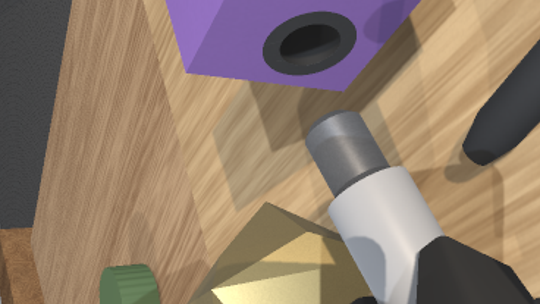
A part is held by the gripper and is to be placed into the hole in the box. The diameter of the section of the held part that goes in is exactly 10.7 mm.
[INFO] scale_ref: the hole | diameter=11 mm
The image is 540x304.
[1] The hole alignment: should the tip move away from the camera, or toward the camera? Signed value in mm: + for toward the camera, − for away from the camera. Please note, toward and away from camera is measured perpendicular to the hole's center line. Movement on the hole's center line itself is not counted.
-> 1.2
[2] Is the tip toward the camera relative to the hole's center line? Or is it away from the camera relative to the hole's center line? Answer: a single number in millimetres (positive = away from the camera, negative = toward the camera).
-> 1.2
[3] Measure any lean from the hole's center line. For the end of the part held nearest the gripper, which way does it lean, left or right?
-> right
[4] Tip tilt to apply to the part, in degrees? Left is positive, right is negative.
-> -10°
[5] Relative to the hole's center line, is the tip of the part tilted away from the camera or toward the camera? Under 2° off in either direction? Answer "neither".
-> toward
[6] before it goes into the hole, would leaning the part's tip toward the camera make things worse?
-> yes
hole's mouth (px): (310, 45)
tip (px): (328, 122)
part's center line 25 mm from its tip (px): (399, 247)
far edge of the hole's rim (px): (316, 62)
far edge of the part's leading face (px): (331, 131)
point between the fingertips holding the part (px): (423, 287)
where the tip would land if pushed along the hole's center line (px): (304, 51)
